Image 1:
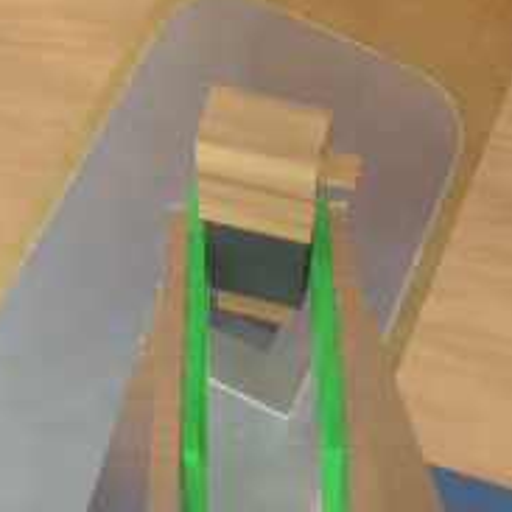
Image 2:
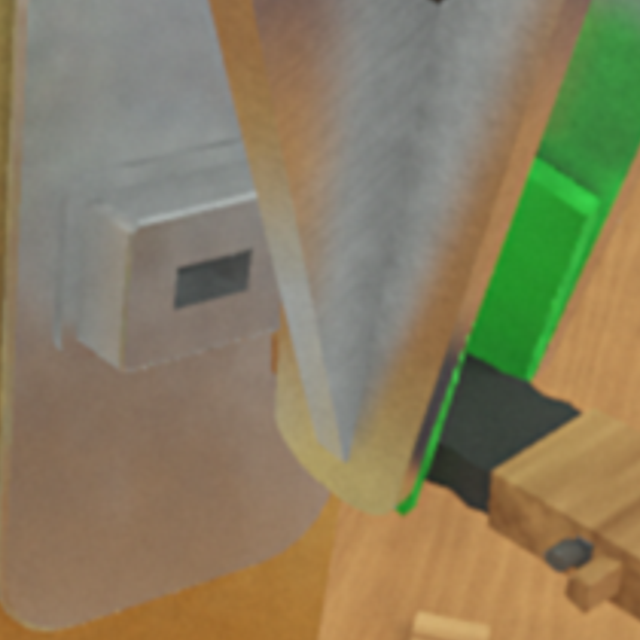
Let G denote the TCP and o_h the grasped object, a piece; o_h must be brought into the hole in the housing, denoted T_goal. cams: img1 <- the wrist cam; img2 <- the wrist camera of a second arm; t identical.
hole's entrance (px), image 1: [241, 320]
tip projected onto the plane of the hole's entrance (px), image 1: [248, 337]

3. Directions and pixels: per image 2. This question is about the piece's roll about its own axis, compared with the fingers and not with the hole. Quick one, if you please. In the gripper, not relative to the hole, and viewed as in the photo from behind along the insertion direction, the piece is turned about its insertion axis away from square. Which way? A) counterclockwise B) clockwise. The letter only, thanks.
B
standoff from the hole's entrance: 15.7 mm
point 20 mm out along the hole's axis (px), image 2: [347, 360]

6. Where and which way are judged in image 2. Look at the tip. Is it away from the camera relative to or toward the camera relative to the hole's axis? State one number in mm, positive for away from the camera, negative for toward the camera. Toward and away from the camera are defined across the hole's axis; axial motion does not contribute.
-2.2
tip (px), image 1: [257, 300]
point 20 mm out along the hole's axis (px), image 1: [253, 271]
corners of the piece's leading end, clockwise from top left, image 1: [227, 275], [296, 292], [288, 325], [218, 308]
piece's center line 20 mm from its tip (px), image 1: [260, 230]

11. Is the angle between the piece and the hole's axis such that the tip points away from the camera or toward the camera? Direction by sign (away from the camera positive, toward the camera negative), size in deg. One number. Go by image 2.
-5.6

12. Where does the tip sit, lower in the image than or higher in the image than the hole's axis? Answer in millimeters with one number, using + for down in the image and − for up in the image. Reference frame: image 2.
-0.2
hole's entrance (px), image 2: [213, 279]

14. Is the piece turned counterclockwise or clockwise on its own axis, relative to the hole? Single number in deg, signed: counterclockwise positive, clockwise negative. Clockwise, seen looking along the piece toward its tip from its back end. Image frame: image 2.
11.2

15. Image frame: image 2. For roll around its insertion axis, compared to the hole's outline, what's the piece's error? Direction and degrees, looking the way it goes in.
Counterclockwise 11.2°
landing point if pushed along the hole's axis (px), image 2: [201, 269]
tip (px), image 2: [304, 331]
